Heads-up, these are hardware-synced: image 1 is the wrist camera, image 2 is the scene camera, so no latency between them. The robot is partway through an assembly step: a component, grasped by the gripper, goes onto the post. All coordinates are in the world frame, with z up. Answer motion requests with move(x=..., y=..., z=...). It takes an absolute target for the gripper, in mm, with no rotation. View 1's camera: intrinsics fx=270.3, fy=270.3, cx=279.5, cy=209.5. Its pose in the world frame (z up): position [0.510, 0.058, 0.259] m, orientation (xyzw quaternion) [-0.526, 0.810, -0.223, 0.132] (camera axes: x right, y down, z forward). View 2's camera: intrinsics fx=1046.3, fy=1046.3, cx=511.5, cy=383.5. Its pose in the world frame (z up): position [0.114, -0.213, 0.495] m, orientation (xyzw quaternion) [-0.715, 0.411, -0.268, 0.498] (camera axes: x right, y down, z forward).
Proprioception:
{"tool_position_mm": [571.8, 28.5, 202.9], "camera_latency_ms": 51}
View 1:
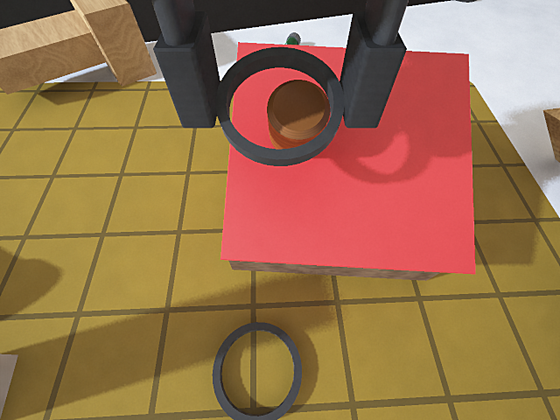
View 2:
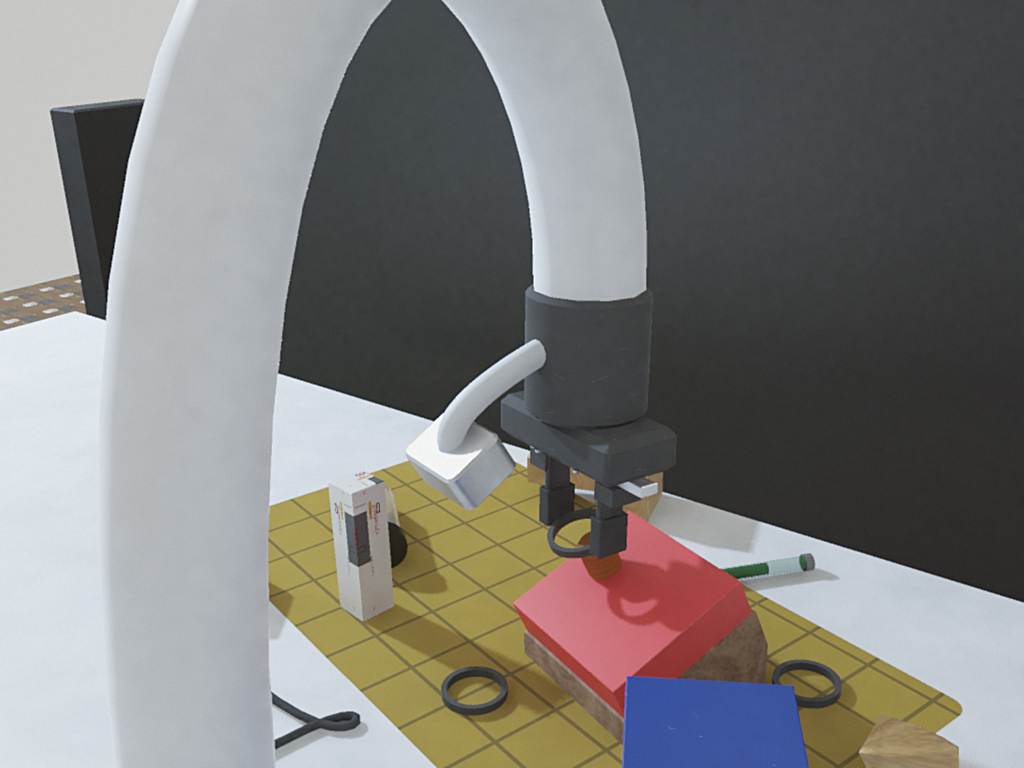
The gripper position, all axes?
[571.8, 28.5, 202.9]
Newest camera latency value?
51 ms
